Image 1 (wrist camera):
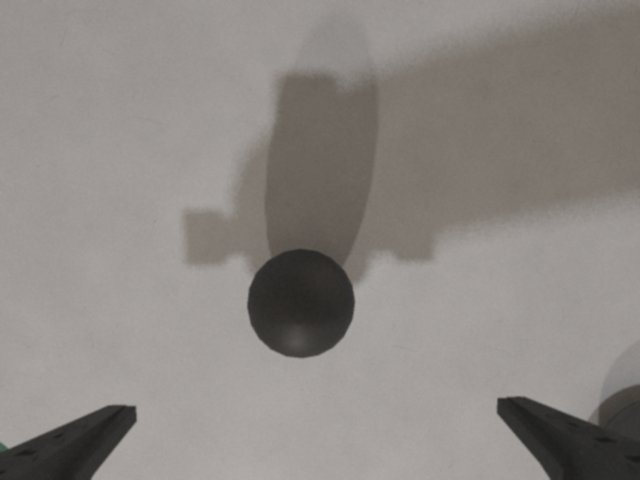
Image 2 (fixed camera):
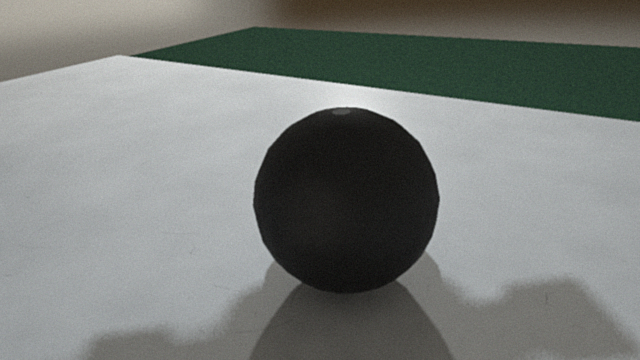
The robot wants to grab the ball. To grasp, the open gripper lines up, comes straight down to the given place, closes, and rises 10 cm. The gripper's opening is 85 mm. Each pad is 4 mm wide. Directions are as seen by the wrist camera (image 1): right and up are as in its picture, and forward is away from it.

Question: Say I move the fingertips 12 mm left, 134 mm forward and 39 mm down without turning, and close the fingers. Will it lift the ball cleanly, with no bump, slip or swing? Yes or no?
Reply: No

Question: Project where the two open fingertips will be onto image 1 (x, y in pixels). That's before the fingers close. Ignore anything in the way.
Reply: (227, 373) and (370, 370)

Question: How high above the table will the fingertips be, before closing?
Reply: 43 mm

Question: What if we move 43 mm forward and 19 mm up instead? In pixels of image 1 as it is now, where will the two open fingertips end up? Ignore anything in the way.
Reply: (197, 301) and (439, 297)

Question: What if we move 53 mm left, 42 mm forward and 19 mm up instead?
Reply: (43, 302) and (287, 298)

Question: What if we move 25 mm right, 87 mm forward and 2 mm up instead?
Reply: (281, 323) and (461, 319)

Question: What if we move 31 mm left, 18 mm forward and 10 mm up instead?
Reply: (59, 348) and (359, 342)
